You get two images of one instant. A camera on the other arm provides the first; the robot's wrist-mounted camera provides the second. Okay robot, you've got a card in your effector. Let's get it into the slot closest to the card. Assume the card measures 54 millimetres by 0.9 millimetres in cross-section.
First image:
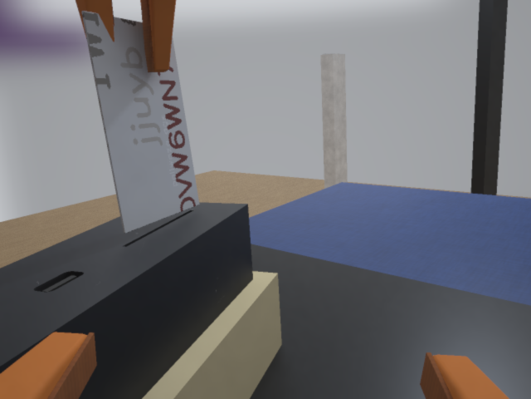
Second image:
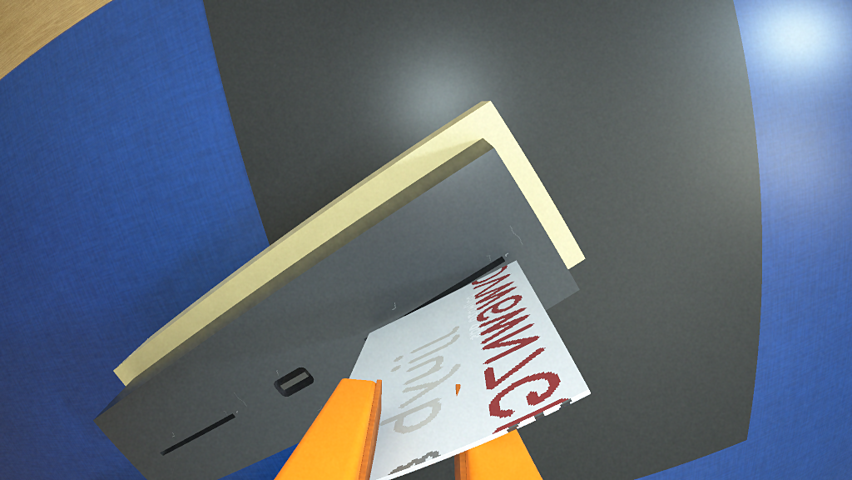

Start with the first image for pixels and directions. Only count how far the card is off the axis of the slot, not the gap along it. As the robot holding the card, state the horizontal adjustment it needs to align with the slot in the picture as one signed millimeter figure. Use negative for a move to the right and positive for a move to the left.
+2 mm

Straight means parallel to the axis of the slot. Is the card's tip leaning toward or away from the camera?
It's leaning toward the camera.

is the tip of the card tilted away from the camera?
no

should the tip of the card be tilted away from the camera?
yes

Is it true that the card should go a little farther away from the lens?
No

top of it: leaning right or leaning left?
left

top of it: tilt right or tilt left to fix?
right

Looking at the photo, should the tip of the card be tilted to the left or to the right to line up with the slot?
To the left.
